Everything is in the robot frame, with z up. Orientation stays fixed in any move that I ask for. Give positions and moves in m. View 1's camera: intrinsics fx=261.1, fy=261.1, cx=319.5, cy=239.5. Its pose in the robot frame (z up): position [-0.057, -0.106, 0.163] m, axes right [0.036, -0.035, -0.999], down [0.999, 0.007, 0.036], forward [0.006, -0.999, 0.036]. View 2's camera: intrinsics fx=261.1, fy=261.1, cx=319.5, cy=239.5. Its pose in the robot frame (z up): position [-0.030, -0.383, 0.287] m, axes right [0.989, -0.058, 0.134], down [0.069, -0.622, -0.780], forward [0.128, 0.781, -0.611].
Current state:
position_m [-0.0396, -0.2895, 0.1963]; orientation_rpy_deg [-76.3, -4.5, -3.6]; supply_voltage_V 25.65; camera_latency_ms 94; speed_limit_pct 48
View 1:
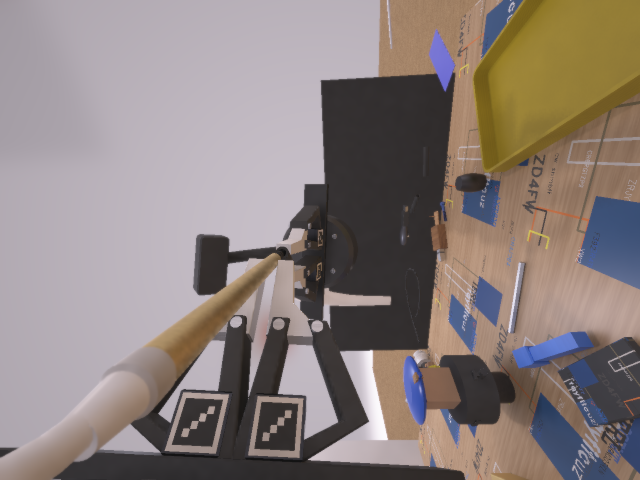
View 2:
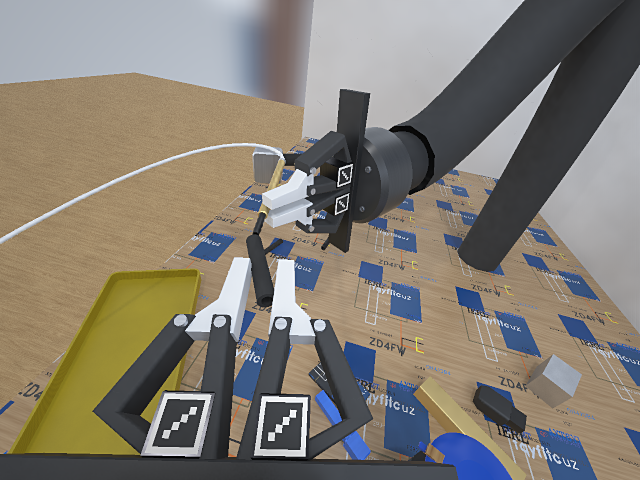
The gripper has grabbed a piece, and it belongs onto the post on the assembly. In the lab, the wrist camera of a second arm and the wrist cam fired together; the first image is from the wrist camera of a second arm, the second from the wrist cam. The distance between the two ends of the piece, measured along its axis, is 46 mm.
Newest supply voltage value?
25.65 V
